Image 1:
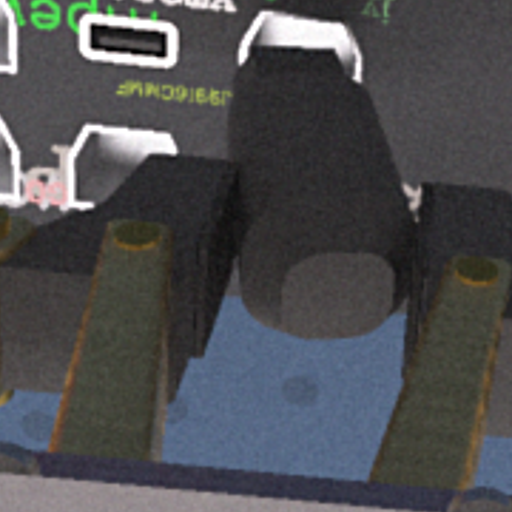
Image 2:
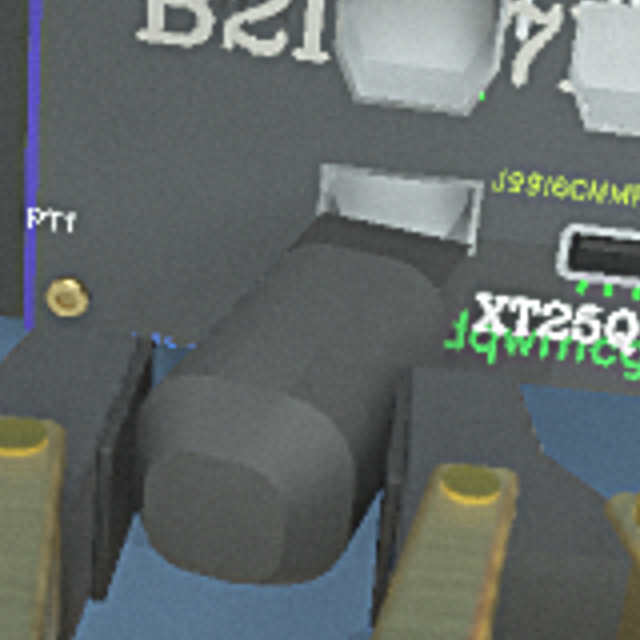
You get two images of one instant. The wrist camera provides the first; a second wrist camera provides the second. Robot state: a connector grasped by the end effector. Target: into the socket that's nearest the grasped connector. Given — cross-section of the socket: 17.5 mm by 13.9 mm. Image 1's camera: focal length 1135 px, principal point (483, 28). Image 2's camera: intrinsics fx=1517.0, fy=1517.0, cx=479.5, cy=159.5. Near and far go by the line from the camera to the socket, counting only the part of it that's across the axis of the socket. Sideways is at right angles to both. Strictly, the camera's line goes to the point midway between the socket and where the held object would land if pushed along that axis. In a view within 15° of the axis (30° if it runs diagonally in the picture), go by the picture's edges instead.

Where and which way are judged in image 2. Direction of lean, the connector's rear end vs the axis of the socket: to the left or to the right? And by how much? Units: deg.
Left, 14°
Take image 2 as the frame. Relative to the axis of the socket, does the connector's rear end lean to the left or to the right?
Left
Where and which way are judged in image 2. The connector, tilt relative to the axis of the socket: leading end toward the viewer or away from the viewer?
Away
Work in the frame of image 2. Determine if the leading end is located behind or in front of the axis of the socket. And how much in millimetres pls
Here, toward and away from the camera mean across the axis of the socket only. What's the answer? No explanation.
Behind, 0.9 mm
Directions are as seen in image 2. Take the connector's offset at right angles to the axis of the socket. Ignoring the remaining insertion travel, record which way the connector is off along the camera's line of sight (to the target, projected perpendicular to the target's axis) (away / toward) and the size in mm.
Away, 0.9 mm
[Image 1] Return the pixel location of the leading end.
(290, 86)
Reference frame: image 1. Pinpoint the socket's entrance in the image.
(301, 60)
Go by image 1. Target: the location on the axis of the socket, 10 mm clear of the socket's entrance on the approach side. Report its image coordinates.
(291, 86)
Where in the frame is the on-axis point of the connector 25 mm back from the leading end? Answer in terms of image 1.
(310, 174)
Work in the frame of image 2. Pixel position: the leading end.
(390, 281)
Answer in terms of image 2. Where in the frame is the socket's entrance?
(396, 231)
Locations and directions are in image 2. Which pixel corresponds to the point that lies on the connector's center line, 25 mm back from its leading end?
(317, 379)
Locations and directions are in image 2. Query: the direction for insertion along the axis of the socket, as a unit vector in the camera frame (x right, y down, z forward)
[-0.01, -0.37, 0.93]
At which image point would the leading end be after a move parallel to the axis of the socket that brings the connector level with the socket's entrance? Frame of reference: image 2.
(395, 238)
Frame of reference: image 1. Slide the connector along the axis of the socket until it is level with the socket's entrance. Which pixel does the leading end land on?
(301, 55)
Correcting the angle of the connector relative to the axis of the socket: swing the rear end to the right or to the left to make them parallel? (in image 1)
Left
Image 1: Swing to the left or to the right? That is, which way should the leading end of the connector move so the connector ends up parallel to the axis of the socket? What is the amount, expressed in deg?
Right, 14°
